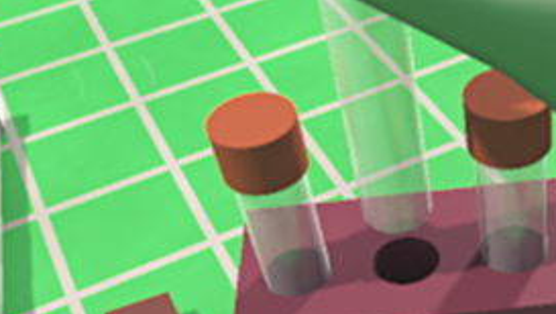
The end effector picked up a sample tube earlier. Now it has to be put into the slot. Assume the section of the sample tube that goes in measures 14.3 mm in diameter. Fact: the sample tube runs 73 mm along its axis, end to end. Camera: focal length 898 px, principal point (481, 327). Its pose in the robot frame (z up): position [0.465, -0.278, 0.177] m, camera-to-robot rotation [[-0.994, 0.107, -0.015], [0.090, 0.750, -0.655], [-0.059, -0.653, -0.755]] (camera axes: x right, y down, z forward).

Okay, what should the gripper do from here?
It's lined up and straight, so push it straight in.
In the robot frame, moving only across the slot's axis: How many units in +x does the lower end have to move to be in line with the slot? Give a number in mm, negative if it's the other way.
0
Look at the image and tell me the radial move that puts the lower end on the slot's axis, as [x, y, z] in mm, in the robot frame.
[0.0, 0.1, 0.0]
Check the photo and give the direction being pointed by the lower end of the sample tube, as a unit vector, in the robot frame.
[0.00, 0.01, -1.00]
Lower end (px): (398, 212)
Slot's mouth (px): (406, 260)
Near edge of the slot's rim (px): (410, 284)
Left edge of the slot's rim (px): (372, 266)
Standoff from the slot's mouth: 14 mm
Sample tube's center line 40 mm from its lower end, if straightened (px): (368, 42)
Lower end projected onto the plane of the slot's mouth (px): (406, 260)
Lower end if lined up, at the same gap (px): (397, 212)
